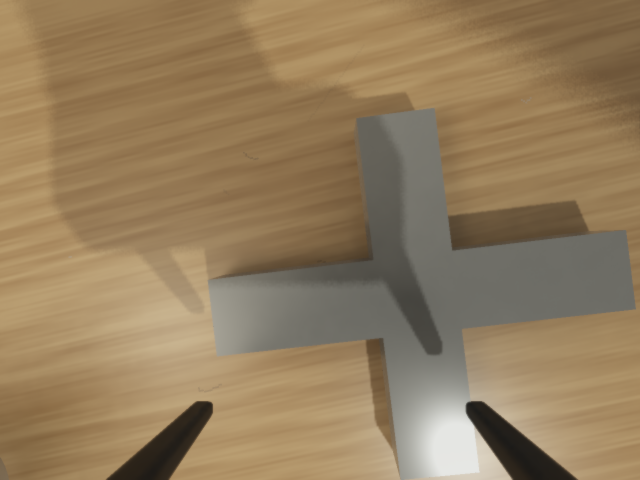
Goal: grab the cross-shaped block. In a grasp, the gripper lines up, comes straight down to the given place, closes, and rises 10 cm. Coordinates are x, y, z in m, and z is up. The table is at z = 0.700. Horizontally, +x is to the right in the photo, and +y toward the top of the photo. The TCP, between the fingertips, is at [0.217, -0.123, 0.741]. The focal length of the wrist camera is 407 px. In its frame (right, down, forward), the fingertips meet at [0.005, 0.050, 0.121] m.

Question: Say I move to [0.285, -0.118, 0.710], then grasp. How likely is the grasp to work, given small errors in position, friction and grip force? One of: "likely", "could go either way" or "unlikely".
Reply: unlikely
